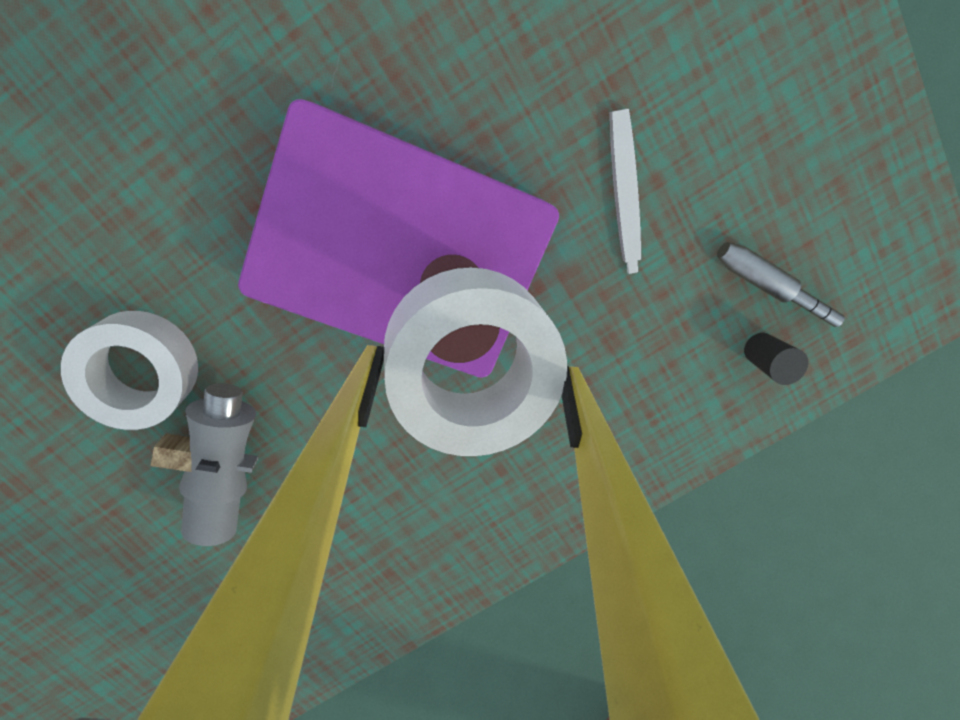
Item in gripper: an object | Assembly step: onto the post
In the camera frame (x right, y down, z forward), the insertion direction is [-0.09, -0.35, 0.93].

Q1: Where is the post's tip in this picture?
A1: (460, 325)
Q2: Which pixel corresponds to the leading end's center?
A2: (467, 348)
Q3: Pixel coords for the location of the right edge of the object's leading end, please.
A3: (546, 330)
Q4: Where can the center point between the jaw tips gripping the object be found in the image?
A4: (472, 362)
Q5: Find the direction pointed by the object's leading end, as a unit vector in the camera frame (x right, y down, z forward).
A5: [-0.15, -0.39, 0.91]
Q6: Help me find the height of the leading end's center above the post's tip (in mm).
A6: 26.0
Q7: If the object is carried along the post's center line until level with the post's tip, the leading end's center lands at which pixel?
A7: (461, 320)
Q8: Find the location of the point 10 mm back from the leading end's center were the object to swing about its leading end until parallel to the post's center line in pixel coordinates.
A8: (470, 361)
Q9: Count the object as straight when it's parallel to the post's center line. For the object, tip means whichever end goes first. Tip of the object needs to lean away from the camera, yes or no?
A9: Yes
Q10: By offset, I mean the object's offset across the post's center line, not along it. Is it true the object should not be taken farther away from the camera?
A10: No
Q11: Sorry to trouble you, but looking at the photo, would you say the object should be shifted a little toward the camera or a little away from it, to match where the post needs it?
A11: away
